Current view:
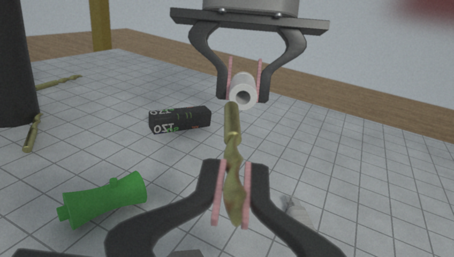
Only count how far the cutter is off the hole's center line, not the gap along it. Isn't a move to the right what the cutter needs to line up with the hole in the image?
Yes

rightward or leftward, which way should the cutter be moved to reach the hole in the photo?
rightward

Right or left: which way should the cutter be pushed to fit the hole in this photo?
It should be pushed to the right.

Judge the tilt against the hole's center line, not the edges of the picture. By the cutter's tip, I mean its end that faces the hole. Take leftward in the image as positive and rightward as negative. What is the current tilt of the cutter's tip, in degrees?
3.0°

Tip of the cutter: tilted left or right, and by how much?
Left by 3.0°

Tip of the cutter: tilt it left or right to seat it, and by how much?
Right by 3.0°

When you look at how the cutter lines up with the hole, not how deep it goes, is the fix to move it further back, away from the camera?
No

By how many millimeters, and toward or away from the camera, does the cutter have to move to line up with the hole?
1.6 mm toward the camera.
